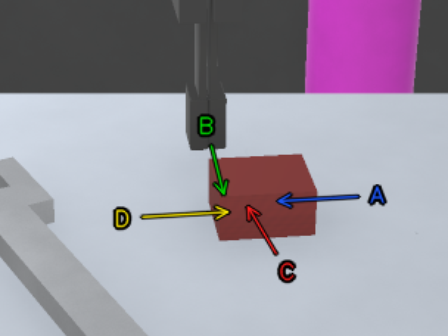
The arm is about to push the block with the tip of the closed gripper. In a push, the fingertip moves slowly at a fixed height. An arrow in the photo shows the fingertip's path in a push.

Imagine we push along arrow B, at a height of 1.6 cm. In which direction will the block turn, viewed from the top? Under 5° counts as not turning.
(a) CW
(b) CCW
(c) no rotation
b

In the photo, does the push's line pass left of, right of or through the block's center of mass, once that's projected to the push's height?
Left of it

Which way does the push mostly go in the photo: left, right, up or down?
down

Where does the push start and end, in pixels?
From (211, 145) to (223, 193)
